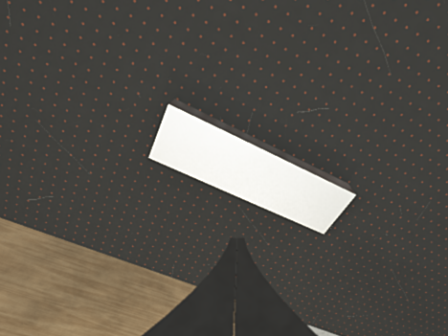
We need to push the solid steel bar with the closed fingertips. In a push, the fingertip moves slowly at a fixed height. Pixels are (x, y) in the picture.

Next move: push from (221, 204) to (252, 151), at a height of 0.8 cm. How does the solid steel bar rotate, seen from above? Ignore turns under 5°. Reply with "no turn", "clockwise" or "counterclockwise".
clockwise
